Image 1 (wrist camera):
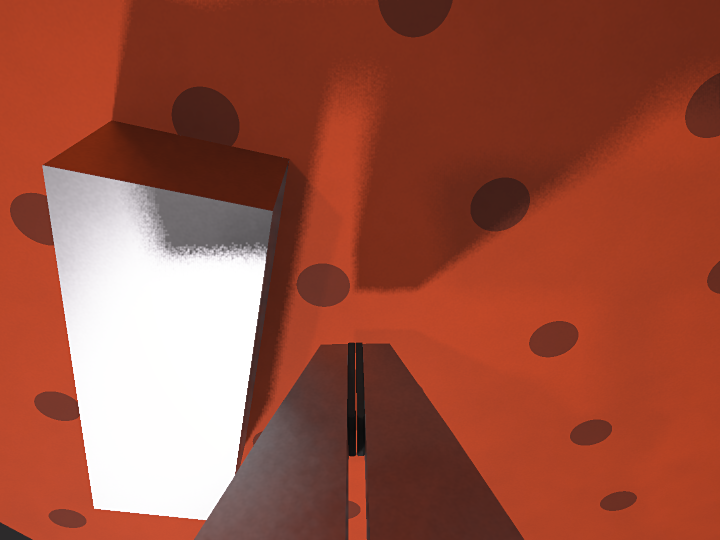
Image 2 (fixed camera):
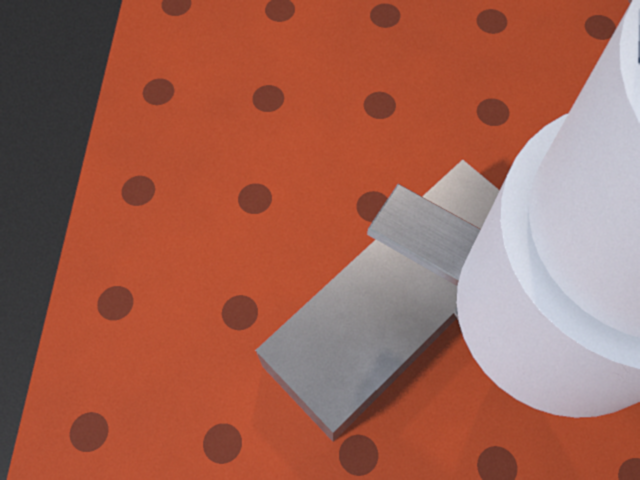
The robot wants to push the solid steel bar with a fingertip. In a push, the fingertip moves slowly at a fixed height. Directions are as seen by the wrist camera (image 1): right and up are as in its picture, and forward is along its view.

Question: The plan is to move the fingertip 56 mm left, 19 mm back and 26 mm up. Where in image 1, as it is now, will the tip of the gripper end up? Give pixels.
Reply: (123, 268)

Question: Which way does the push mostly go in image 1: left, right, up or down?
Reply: left

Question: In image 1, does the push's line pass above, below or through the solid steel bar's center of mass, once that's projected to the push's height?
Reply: Above it

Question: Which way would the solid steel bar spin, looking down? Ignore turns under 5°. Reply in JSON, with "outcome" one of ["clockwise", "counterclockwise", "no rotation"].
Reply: {"outcome": "counterclockwise"}

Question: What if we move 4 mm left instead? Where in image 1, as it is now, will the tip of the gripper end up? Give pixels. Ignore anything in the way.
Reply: (342, 362)
